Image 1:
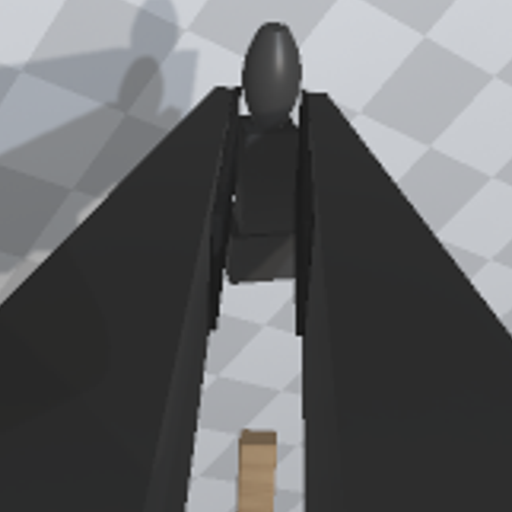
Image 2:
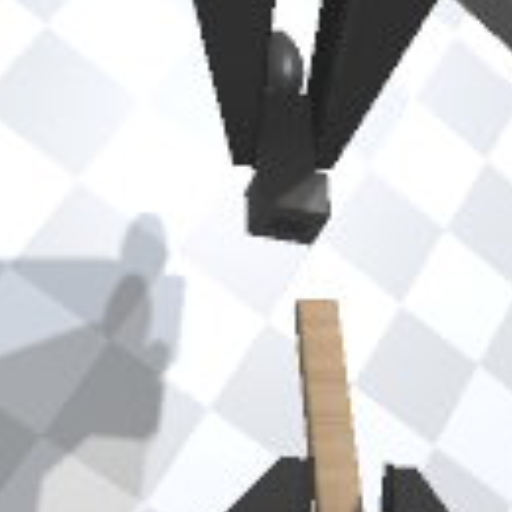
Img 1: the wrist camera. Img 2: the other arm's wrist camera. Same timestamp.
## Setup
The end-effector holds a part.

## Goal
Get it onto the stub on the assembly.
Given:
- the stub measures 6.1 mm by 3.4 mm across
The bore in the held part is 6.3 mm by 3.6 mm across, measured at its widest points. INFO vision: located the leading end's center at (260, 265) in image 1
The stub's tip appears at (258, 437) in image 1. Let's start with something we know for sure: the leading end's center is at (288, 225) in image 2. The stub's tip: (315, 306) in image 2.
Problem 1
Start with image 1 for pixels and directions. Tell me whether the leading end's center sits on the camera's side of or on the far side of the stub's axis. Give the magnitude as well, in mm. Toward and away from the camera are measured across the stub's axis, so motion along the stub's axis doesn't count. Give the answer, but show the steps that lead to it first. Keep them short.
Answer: Image 1: leading end at (260, 265), stub at (258, 437)
Image 2: leading end at (288, 225), stub at (315, 306)
Let g be the gap along the axis, d the offset away from image 1's camera, and s the offset to the right in image 1
s ≈ -1.1 mm
In image 1 it looks 25.5 mm out along the axis: 0.77 g + 0.64 d = 25.5
In image 2 it looks 13.6 mm out along the axis: 0.8 g - 0.59 d - 0.12 s = 13.6
Solving: g = 24.5 mm, d = 10.4 mm
Answer: far side, 10.4 mm
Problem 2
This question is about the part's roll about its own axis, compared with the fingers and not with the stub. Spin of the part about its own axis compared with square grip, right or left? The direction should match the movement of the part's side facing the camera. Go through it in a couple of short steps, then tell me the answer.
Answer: Across its leading end, its midline runs from (224, 268) to (295, 262)
Square in the fingers, that would run from (223, 263) to (296, 267)
So it's rolled about 14° right
Answer: right
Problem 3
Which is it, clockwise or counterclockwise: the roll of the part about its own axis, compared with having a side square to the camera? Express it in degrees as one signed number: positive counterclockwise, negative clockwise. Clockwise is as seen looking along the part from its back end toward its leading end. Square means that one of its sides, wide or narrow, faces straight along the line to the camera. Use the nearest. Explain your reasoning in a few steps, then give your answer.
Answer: Across its leading end, its midline runs from (224, 268) to (295, 262)
Square to the camera, that would run from (223, 263) to (296, 267)
So it's rolled about 14° counterclockwise
Answer: +14
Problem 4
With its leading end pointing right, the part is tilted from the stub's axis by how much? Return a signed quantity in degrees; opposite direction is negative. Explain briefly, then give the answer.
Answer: Leading end at (260, 265)
30 mm back along its center line: (270, 98)
If it were straight, that would be at (268, 90)
The difference has a component of 2.3 px right
At about 6.49 px/mm, that's 2.3 / 6.49 = 0.4 mm
Its back end leans asin(0.4 / 30) = 1° that way, so its leading end points left
Answer: -1
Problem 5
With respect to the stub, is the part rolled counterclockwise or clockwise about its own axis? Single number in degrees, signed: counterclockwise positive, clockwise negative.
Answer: +12
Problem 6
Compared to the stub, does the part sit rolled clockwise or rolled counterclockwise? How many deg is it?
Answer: counterclockwise, 12 degrees
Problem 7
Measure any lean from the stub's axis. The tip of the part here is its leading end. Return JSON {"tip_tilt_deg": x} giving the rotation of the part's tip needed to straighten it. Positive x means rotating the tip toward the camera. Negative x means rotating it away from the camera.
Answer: {"tip_tilt_deg": 7}
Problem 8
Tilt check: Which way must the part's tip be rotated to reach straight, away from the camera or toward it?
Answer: The tip must be rotated 7° toward the camera.
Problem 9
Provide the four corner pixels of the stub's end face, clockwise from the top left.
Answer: (239, 429), (277, 430), (277, 445), (239, 444)
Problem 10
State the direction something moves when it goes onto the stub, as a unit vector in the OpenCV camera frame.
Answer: [-0.05, 0.97, 0.24]
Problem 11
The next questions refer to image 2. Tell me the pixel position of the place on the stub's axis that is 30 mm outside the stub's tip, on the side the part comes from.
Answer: (299, 156)
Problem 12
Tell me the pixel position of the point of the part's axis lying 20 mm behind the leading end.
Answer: (282, 130)
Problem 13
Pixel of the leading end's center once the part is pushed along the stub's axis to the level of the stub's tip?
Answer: (300, 347)
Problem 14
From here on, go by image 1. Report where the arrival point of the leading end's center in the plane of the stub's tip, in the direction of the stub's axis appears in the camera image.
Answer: (253, 394)
